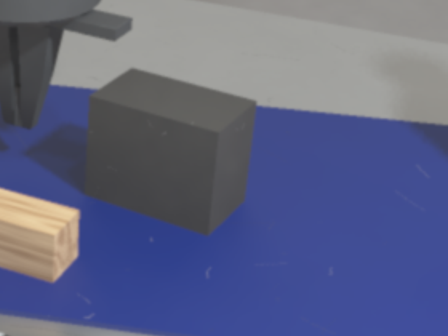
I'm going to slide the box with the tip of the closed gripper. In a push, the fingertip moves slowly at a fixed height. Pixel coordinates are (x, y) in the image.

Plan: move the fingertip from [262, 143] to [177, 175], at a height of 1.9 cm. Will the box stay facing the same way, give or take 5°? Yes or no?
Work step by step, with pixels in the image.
In the image, it goes mostly left.
The center of mass is at [168, 149]. Projected to the push's height, it's at [167, 159].
The push's line passes below the center of mass.
Pushing left, below the center of mass, turns it clockwise.
Answer: No
